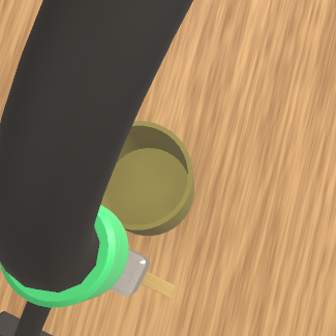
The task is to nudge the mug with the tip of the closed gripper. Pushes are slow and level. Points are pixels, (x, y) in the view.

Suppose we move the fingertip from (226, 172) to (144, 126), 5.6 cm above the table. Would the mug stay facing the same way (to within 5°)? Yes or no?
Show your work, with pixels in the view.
In the view, it goes mostly left.
The center of mass is at (139, 178).
The push's line passes above the center of mass.
Pushing left, above the center of mass, turns it counterclockwise.
Answer: No
